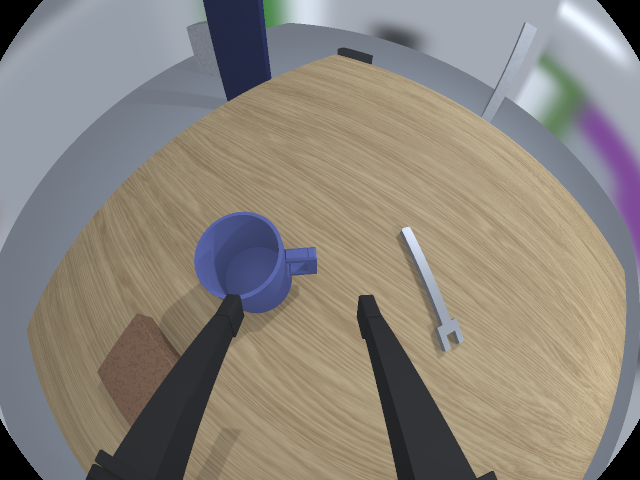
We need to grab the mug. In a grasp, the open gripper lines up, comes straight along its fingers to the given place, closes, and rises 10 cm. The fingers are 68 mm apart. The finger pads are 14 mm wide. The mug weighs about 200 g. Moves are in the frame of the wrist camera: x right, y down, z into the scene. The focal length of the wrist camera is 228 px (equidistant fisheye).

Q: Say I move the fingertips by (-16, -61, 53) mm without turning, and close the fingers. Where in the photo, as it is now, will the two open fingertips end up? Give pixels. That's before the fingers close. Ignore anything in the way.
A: (244, 213) and (326, 212)

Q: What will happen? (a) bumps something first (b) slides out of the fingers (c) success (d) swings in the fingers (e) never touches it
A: e

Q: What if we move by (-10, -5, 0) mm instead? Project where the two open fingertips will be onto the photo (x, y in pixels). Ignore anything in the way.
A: (226, 297) and (339, 299)

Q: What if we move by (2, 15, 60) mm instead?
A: (268, 303) and (348, 303)

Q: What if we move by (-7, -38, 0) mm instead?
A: (229, 242) and (346, 242)

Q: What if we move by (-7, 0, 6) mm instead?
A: (235, 302) and (344, 304)
